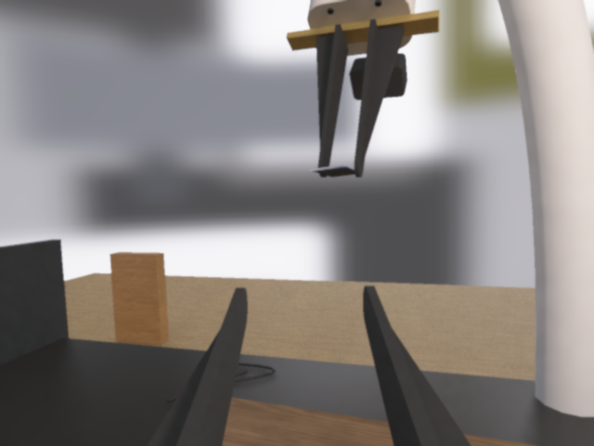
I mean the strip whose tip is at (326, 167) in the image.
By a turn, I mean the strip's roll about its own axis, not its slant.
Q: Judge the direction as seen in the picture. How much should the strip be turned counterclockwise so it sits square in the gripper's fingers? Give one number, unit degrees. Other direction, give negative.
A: -7.0

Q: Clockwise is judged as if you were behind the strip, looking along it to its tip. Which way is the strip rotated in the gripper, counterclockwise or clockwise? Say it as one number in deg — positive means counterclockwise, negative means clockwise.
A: -7.0

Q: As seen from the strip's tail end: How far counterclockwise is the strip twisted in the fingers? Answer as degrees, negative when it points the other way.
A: -7.0

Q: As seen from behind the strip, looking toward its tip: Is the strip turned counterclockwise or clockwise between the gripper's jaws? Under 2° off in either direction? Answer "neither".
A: Clockwise
